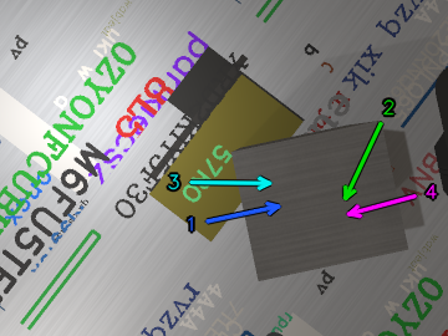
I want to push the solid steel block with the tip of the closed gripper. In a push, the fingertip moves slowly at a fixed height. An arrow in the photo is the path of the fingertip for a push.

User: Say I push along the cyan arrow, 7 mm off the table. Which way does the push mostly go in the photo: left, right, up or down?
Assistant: right

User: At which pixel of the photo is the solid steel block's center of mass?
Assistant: [310, 189]

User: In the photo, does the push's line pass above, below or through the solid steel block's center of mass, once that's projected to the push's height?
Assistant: Through it

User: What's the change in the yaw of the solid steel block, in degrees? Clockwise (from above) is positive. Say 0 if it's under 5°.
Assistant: 0
